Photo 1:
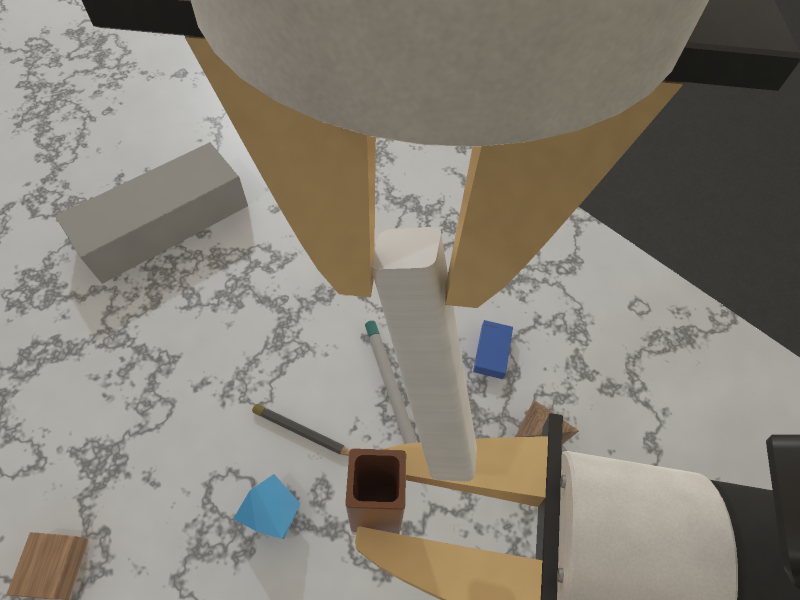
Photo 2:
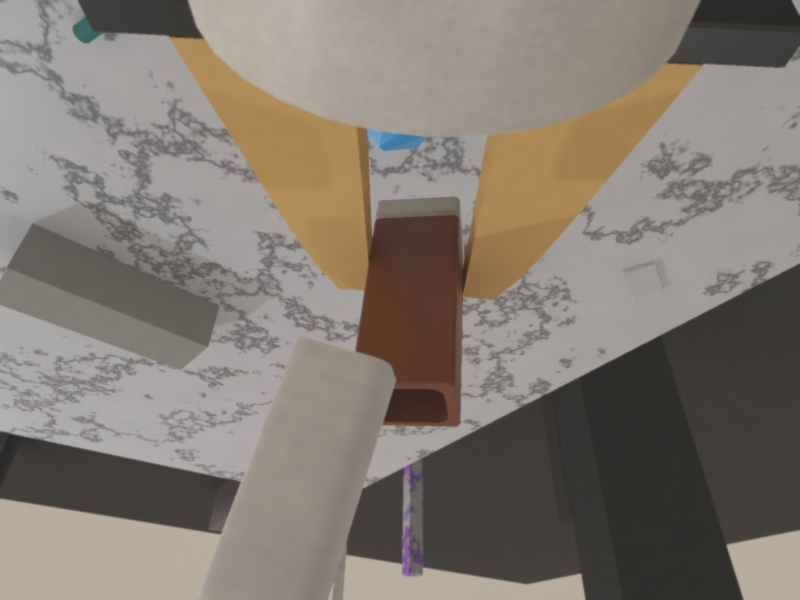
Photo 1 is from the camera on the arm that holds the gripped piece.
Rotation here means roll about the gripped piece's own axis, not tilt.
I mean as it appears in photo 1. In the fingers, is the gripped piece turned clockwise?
Yes
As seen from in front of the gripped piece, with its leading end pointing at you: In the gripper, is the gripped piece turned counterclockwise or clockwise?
Counterclockwise
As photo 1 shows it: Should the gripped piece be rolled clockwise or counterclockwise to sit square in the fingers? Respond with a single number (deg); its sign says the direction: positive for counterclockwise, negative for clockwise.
5
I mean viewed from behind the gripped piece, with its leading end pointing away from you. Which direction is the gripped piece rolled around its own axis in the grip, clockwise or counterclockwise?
Clockwise
